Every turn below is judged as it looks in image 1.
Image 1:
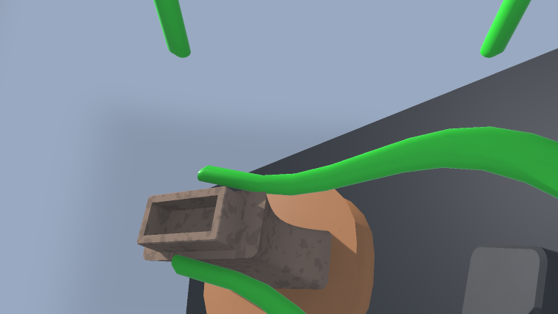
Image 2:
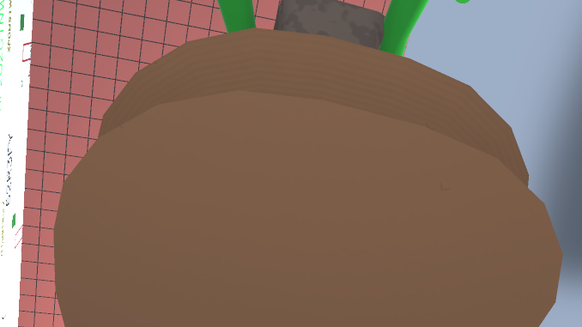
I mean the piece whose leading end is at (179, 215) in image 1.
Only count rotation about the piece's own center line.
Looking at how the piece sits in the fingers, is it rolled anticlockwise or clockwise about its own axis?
anticlockwise
